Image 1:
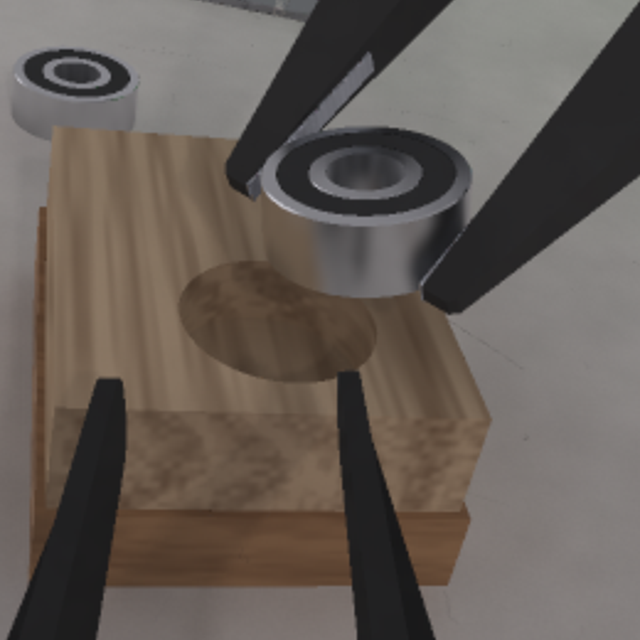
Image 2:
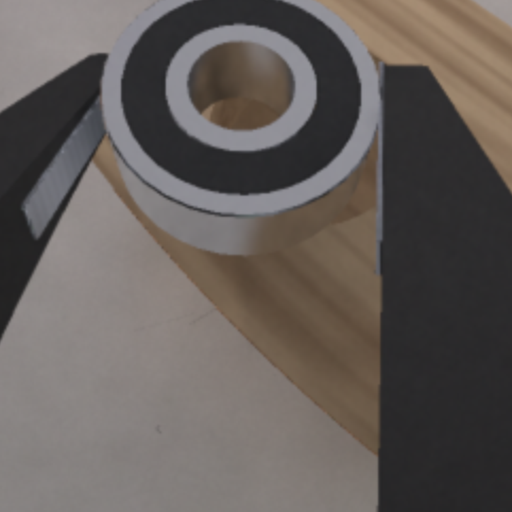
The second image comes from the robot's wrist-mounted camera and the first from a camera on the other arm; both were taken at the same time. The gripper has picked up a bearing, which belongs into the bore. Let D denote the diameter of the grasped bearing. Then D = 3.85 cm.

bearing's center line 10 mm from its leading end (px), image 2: (240, 102)
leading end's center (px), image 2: (240, 136)
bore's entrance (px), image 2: (311, 126)

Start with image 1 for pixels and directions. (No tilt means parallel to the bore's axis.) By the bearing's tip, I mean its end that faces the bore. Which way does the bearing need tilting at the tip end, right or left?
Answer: Left

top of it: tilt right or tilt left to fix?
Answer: right
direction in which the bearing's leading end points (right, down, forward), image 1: [0.05, 0.86, 0.51]

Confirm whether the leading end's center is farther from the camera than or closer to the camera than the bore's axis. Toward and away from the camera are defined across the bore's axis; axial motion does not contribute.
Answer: farther
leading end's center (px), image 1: (365, 241)
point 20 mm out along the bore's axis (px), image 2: (300, 73)
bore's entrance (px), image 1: (278, 317)
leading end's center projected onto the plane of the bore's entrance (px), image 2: (259, 177)
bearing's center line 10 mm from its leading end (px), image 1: (365, 194)

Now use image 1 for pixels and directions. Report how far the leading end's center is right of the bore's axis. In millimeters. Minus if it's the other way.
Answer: 13

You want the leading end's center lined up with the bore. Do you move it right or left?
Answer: left
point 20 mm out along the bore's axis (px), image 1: (296, 231)
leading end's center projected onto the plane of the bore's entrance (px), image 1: (346, 318)

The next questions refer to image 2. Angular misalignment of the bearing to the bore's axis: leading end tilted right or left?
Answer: left
